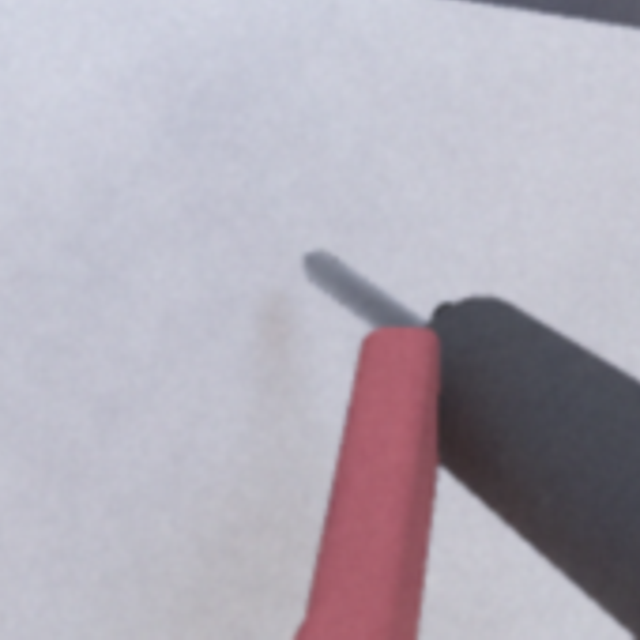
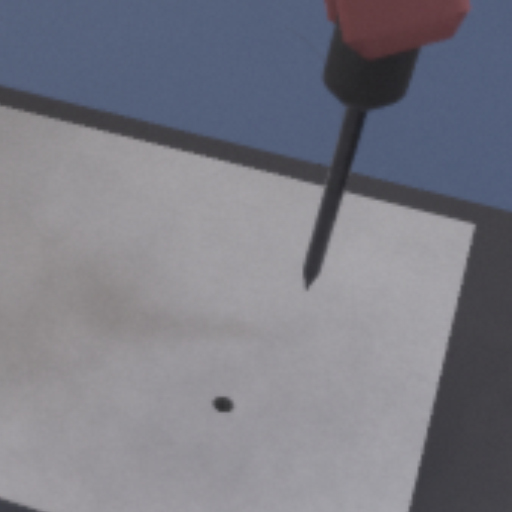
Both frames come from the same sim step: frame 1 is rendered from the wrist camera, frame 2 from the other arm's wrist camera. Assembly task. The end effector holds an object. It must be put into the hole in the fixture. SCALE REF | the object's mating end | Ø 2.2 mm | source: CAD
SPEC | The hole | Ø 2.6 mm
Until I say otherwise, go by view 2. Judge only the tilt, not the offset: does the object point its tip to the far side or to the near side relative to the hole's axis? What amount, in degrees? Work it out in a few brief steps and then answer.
Tip at [306, 289]
20 mm back along its center line: [343, 156]
If it were straight, that would be at [343, 148]
The difference has a component of 7.2 px to the near side
At about 5.4 px/mm, that's 7.2 / 5.4 = 1.3 mm
Its back end leans asin(1.3 / 20) = 4° that way, so its tip points to the far side
So: 4 degrees to the far side

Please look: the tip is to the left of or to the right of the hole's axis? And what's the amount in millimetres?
6.2 mm right

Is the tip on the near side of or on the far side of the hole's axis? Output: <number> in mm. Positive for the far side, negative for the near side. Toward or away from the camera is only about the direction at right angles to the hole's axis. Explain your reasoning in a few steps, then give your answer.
View 2: tip at [306, 289], hole at [223, 404]
View 1: tip at [304, 255], hole at [446, 319]
Let g be the gap along the axis, d the offset away from view 2's camera, and s the offset to the right in view 2
s ≈ 6.2 mm
In view 2 it looks 15.5 mm out along the axis: 0.69 g + 0.72 d - 0.02 s = 15.5
In view 1 it looks -10.4 mm out along the axis: 0.41 g - 0.76 d - 0.51 s = -10.4
Solving: g = 8.1 mm, d = 13.9 mm
So: +13.9
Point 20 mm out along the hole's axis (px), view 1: [544, 401]
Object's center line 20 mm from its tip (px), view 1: [409, 332]
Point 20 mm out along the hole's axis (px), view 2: [251, 275]
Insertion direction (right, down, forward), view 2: [-0.03, 0.66, 0.75]
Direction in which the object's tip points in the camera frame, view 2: [-0.01, 0.61, 0.79]
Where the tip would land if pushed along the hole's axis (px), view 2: [293, 338]
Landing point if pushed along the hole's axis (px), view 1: [277, 230]

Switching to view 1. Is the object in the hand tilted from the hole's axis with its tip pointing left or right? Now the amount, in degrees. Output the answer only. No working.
4 degrees left

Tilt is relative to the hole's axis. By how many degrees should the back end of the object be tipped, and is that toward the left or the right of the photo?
4°, toward the left.
